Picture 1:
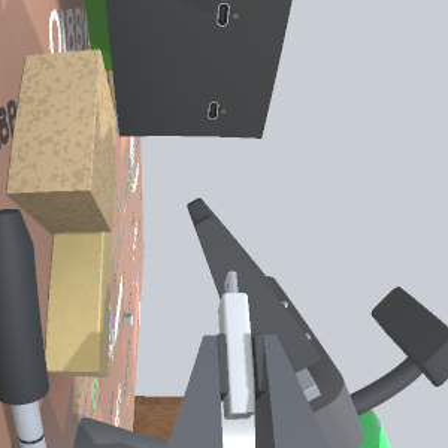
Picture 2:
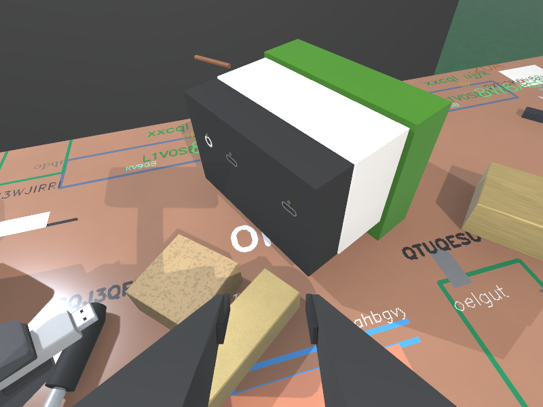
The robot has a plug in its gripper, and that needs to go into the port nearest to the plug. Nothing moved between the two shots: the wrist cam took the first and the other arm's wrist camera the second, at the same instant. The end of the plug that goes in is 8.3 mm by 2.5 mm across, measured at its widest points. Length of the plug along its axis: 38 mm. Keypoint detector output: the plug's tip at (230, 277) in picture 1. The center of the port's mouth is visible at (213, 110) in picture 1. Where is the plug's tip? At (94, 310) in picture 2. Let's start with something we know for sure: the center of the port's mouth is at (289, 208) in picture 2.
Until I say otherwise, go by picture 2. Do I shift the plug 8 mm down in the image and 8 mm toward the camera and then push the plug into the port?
Yes. It's already straight, so go ahead.
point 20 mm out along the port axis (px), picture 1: (217, 142)
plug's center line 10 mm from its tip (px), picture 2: (65, 328)
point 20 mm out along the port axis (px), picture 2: (253, 232)
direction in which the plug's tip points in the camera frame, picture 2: [0.77, -0.49, 0.41]
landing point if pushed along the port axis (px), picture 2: (272, 198)
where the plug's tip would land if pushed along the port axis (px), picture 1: (209, 88)
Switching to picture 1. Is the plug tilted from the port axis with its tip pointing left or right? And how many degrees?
0°
